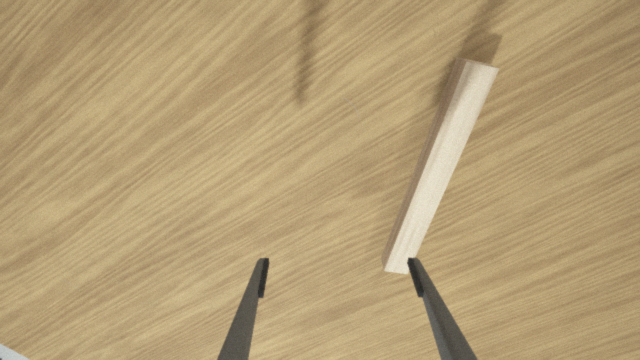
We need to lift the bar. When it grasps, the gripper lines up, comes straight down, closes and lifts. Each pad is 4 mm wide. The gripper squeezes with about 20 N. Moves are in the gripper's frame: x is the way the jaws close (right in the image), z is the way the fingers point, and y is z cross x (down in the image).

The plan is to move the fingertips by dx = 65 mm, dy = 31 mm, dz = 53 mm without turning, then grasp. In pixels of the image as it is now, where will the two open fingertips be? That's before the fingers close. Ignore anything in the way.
(377, 238) and (477, 238)

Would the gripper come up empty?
No
